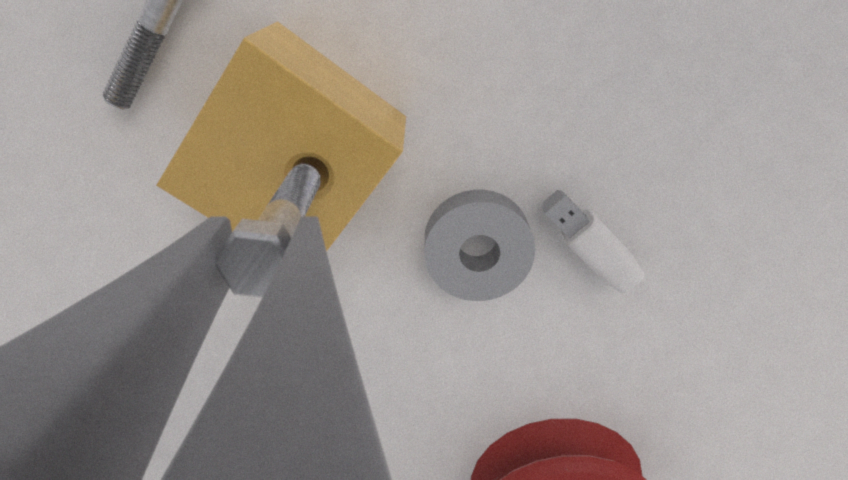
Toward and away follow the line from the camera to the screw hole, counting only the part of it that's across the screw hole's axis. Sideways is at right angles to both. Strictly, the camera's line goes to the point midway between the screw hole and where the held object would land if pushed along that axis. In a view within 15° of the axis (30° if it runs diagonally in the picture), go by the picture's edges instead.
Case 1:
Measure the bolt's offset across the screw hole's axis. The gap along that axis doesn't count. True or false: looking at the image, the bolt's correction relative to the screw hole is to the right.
True
